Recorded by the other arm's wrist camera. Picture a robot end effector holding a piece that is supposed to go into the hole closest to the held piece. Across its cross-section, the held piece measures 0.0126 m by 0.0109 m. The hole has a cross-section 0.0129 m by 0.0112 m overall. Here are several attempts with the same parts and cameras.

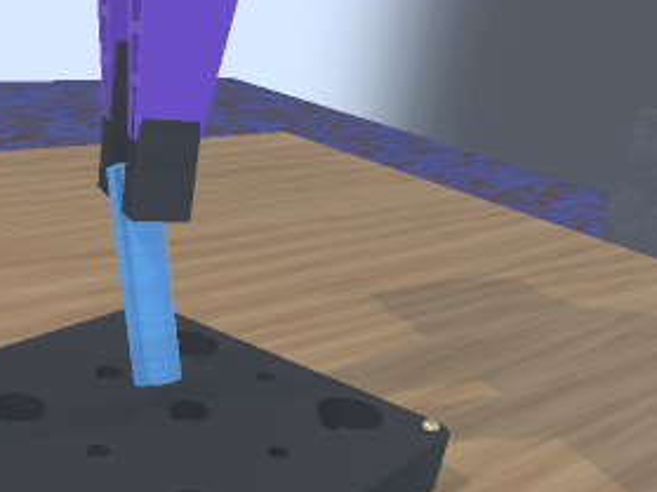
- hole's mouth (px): [189, 410]
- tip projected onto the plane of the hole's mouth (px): [156, 404]

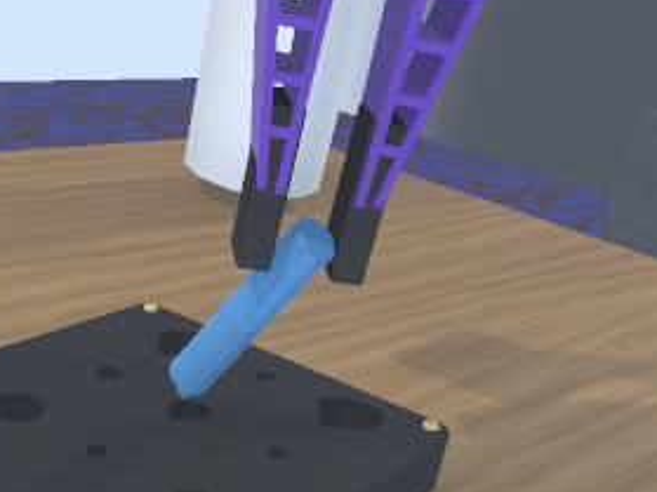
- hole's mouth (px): [189, 410]
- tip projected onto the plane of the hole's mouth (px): [183, 413]

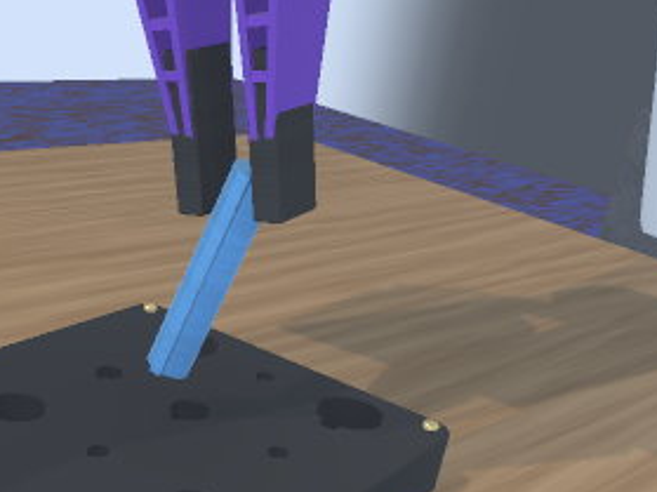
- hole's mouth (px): [189, 410]
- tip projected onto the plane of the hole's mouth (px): [162, 411]

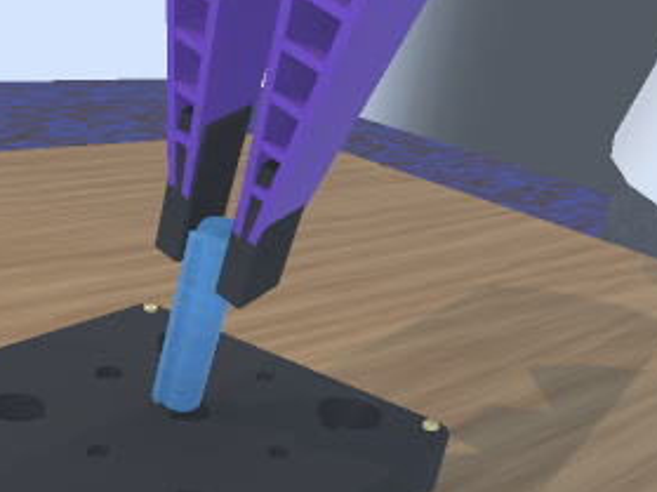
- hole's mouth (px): [189, 410]
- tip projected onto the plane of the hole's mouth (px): [178, 406]

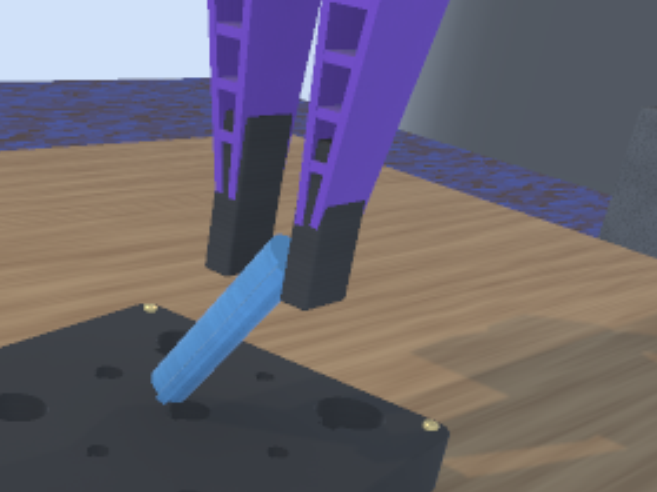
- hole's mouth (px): [189, 410]
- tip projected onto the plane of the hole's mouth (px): [167, 404]
